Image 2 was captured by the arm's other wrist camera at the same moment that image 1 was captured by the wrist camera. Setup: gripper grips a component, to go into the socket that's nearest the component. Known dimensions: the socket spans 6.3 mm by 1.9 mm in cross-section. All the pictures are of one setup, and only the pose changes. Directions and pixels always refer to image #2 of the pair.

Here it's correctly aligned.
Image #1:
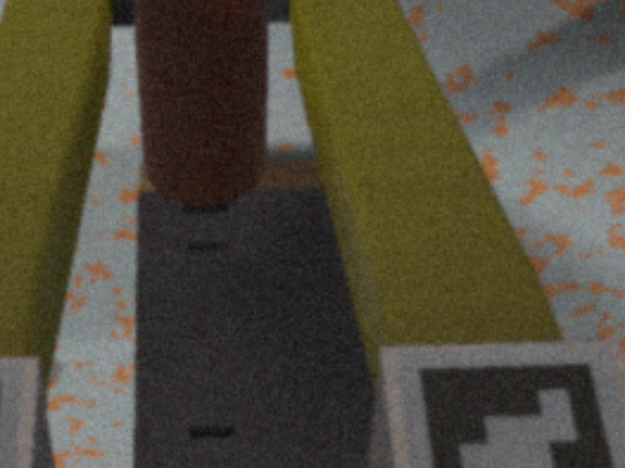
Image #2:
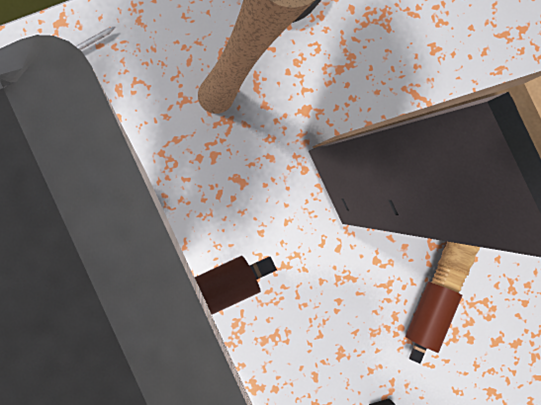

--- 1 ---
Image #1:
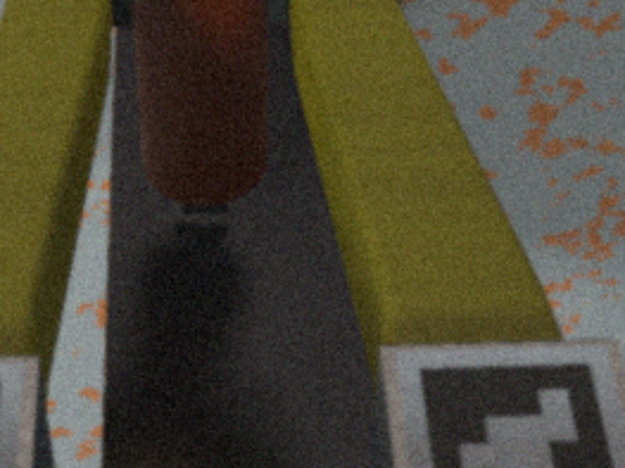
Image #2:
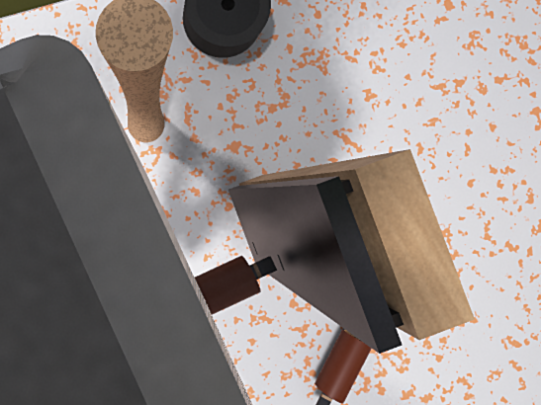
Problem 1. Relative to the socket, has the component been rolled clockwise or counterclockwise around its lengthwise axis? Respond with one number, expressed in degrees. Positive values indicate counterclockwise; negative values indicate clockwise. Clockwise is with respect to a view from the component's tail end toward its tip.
0.0

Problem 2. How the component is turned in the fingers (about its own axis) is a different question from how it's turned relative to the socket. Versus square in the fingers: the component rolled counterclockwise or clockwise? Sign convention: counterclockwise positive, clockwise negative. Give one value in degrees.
0.0

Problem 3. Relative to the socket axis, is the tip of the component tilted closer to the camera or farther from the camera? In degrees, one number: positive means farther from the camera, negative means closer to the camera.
-1.7

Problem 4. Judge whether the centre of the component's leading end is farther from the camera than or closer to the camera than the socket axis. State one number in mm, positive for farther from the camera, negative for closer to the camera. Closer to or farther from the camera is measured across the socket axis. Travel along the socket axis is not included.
1
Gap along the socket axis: 2 mm

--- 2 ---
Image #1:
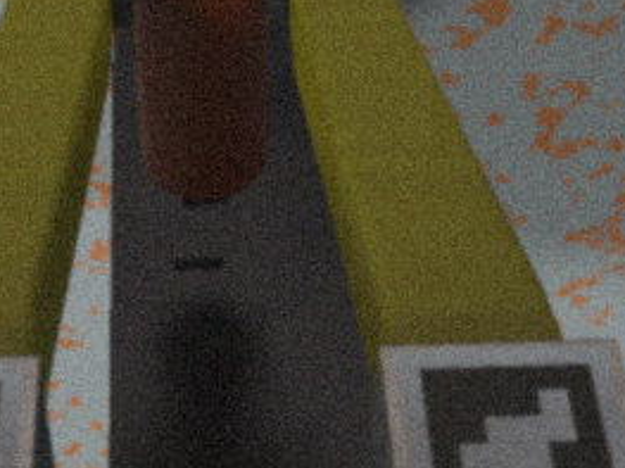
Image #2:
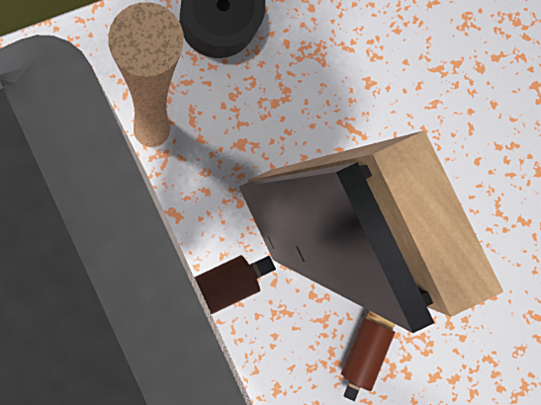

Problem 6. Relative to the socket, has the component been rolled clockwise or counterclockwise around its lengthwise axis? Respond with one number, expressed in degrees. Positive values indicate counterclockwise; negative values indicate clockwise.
-0.9

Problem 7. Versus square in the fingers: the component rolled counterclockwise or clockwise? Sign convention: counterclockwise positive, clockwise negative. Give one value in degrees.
0.0

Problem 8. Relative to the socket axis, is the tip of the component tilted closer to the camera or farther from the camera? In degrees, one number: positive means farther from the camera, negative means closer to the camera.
1.0

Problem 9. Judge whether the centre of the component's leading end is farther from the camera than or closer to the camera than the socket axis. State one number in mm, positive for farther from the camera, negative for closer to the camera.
1
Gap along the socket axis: 10 mm
